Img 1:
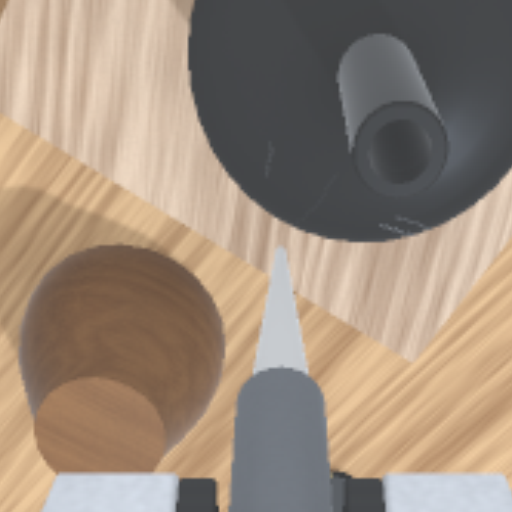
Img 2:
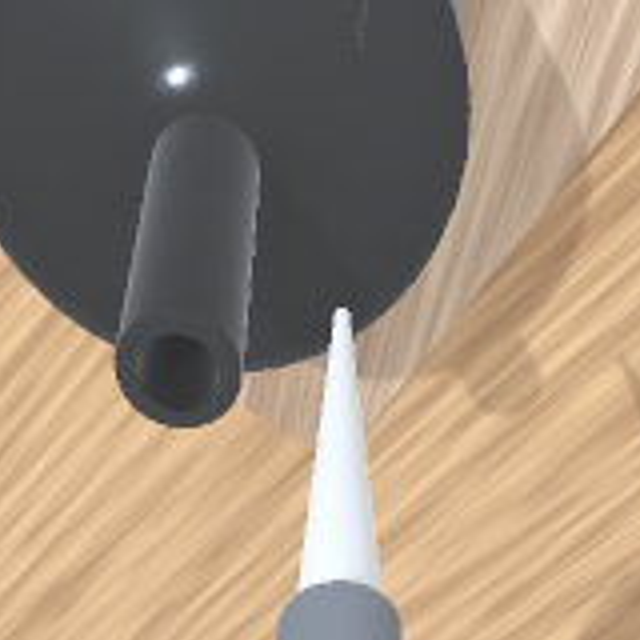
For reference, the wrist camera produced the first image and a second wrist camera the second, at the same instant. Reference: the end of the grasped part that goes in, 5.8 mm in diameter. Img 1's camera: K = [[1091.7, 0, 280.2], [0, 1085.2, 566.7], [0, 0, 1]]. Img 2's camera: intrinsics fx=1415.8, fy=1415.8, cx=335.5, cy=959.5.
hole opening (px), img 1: [400, 152]
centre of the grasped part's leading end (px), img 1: [280, 251]
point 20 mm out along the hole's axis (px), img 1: [417, 209]
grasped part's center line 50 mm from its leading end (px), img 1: [280, 479]
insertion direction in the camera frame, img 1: [0.00, -0.60, 0.80]
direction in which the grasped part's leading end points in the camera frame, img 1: [0.00, -0.60, 0.80]
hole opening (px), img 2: [178, 373]
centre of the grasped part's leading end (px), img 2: [342, 315]
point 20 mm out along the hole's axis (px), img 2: [159, 513]
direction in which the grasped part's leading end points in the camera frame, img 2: [0.01, -0.80, 0.60]
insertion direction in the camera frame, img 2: [0.01, -0.80, 0.60]
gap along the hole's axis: 0.64 cm
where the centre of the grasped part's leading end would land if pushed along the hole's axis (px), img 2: [342, 274]
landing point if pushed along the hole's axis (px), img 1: [280, 232]

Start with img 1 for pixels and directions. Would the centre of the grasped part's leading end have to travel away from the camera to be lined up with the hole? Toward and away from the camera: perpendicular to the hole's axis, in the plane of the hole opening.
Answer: no

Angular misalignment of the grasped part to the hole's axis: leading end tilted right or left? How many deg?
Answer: 0°

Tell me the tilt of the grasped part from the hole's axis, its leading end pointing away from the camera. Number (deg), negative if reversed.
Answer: 0

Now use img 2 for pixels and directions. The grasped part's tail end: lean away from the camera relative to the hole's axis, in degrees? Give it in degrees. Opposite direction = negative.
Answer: 0
